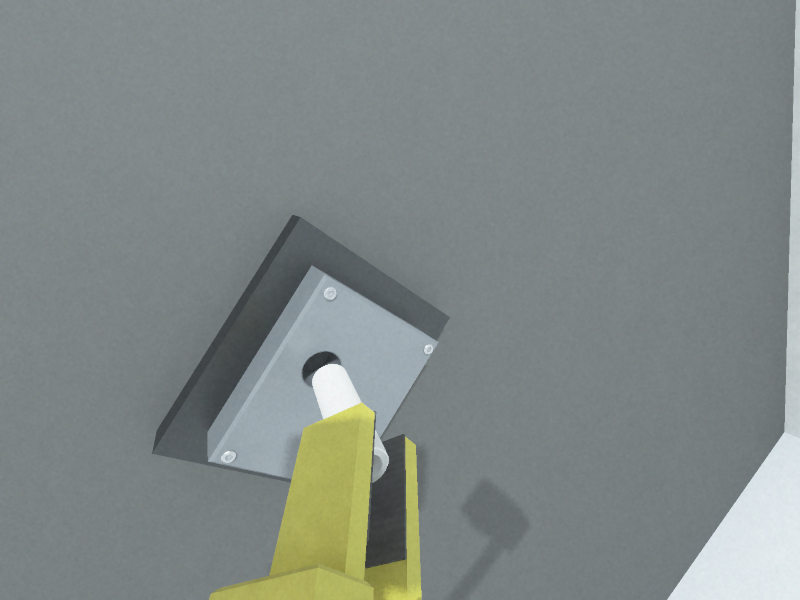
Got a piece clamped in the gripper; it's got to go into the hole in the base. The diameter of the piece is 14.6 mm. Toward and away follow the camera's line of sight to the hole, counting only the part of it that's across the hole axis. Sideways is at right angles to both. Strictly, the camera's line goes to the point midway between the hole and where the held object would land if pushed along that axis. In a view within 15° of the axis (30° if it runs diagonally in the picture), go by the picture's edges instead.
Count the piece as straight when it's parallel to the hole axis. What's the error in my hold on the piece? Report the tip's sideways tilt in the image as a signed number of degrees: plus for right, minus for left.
6°
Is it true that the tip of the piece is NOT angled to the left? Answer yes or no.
yes
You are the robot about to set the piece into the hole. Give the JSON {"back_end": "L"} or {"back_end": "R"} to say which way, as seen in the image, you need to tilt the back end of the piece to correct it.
{"back_end": "R"}
